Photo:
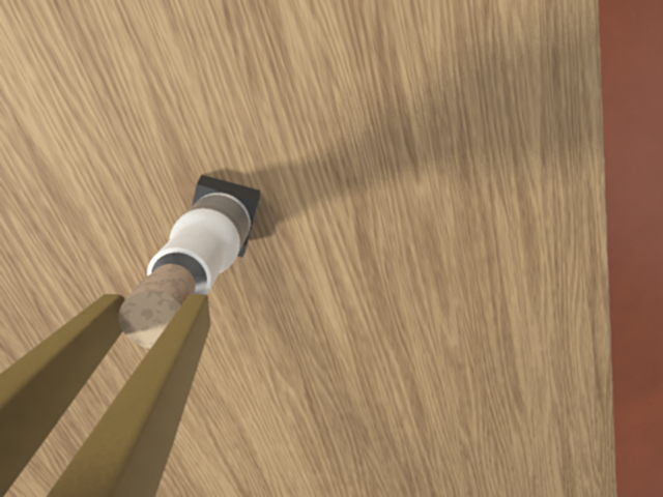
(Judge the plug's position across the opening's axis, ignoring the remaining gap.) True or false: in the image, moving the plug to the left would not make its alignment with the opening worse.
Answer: False
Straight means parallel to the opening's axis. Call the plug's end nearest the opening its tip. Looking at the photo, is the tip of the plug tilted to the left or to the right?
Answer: To the left.
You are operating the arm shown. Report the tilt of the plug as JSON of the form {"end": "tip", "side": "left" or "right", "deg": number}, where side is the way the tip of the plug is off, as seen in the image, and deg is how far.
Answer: {"end": "tip", "side": "left", "deg": 3.6}
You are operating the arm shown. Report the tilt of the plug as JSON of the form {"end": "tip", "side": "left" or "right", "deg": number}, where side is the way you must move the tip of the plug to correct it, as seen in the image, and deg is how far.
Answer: {"end": "tip", "side": "right", "deg": 3.6}
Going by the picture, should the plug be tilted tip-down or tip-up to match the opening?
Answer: tip-down
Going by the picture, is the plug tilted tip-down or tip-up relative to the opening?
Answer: tip-up
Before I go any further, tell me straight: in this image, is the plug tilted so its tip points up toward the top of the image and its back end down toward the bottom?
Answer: Yes
